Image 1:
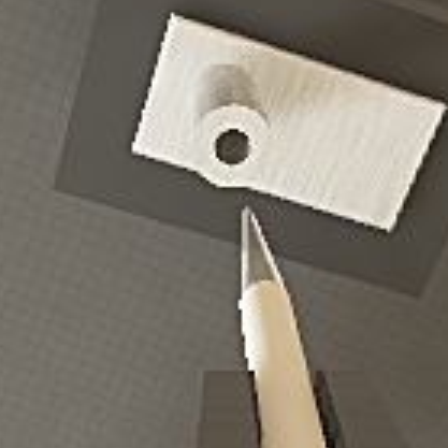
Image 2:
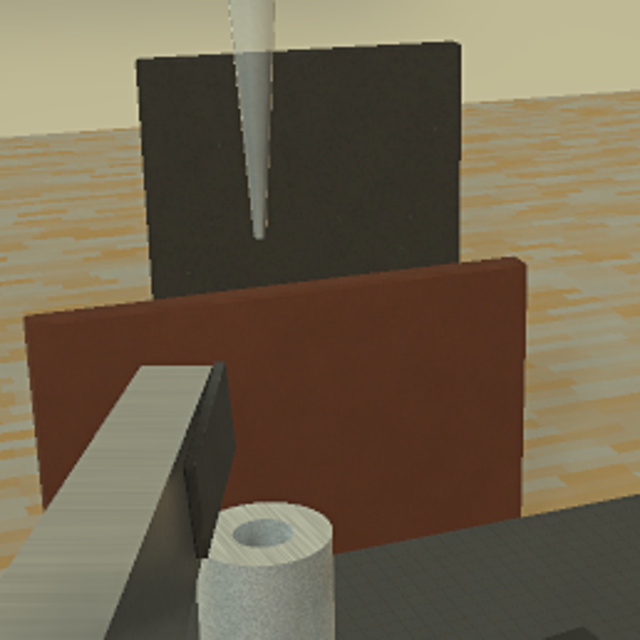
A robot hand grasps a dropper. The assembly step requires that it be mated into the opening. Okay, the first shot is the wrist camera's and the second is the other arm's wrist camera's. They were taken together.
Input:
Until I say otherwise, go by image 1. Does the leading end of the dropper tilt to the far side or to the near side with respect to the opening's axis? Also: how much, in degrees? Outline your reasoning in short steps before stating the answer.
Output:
Leading end at [247, 211]
50 mm back along its center line: [266, 313]
If it were straight, that would be at [266, 310]
The difference has a component of 3.2 px to the far side
At about 5.47 px/mm, that's 3.2 / 5.47 = 0.6 mm
Its back end leans asin(0.6 / 50) = 1° that way, so its leading end points to the near side
So: 1° to the near side
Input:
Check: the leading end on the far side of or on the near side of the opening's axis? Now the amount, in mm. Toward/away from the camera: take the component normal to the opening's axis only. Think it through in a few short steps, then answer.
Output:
Image 1: leading end at [247, 211], opening at [232, 147]
Image 2: leading end at [259, 237], opening at [263, 533]
Let g be the gap along the axis, d the offset away from image 1's camera, and s the offset to the right in image 1
s ≈ 0.8 mm
In image 1 it looks 13.7 mm out along the axis: 0.26 g + 0.97 d - 0.01 s = 13.7
In image 2 it looks 42.7 mm out along the axis: 0.89 g - 0.29 d + 0.36 s = 42.7
Solving: g = 48.1 mm, d = 1.2 mm
So: 1.2 mm to the far side
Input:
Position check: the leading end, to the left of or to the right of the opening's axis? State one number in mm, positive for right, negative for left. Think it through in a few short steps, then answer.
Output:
Leading end at [247, 211], opening at [232, 147]
Gap along the axis ≈ 48.3 mm
Pushed straight in, it lands at [236, 151]
Its miss has a component of 2.9 px right
Scale that way ≈ 3.86 px/mm
Offset = 2.9 / 3.86 = 0.8 mm
So: +0.8
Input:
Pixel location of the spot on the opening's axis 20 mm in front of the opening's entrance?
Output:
[236, 169]
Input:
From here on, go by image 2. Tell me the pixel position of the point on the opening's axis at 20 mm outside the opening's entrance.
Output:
[258, 416]
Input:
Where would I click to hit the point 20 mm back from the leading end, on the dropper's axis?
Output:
[255, 100]
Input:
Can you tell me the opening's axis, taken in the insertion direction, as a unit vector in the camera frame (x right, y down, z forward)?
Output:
[-0.02, 0.93, 0.36]
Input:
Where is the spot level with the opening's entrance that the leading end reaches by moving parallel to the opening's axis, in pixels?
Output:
[272, 533]
